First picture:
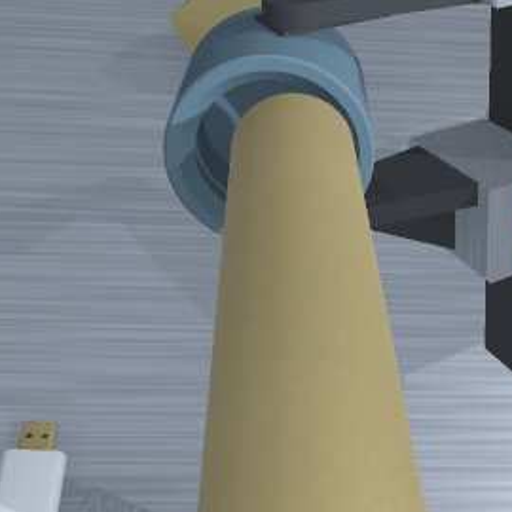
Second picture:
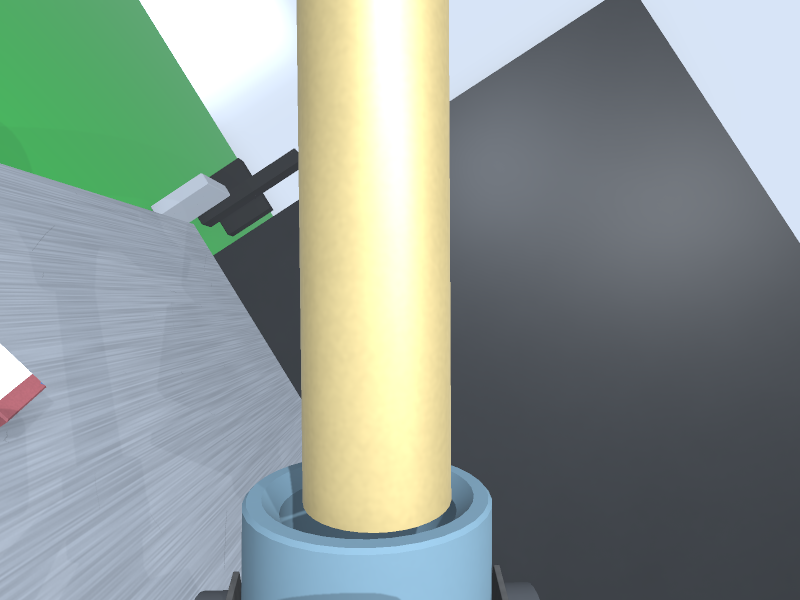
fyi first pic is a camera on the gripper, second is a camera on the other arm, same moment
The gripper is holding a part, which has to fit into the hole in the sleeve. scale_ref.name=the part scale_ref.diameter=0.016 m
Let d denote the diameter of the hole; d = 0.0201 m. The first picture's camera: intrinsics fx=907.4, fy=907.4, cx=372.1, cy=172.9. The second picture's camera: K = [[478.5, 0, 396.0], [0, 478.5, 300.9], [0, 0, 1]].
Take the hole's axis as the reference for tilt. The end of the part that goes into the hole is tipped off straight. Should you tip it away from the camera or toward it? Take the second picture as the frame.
toward

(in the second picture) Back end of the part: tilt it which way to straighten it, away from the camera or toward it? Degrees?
Away from the camera, 2°

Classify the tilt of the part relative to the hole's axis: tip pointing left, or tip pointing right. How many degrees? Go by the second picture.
1 degree right

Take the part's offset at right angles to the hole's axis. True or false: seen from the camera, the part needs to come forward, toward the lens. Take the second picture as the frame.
False

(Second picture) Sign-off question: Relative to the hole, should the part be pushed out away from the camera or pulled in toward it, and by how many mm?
Out away from the camera, 3.1 mm

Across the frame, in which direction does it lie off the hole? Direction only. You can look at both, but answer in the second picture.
right

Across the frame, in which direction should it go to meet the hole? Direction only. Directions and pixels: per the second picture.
left

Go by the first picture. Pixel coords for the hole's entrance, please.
(269, 156)

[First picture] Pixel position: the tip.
(292, 149)

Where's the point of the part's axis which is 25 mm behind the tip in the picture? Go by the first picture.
(297, 247)

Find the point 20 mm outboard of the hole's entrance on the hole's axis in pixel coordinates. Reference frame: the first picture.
(262, 230)

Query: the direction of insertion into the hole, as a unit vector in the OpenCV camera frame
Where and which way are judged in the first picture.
[-0.06, -0.43, 0.90]

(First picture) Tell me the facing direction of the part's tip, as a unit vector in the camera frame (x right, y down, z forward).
[-0.10, -0.44, 0.89]

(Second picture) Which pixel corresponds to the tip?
(377, 495)

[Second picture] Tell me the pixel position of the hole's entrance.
(368, 489)

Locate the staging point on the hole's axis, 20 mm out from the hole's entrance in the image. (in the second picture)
(369, 315)

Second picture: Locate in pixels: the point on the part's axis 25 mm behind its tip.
(375, 265)

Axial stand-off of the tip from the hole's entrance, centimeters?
0.05 cm

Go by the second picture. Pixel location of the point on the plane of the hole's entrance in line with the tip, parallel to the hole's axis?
(377, 499)

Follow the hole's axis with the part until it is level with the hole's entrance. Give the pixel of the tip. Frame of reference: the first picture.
(292, 148)

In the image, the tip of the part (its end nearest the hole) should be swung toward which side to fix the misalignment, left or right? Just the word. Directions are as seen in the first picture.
right

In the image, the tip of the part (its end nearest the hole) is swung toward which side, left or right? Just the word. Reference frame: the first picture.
left

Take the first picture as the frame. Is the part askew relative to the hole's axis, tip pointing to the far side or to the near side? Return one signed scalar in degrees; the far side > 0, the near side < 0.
-1

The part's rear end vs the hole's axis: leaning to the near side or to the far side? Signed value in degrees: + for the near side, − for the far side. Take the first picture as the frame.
-1
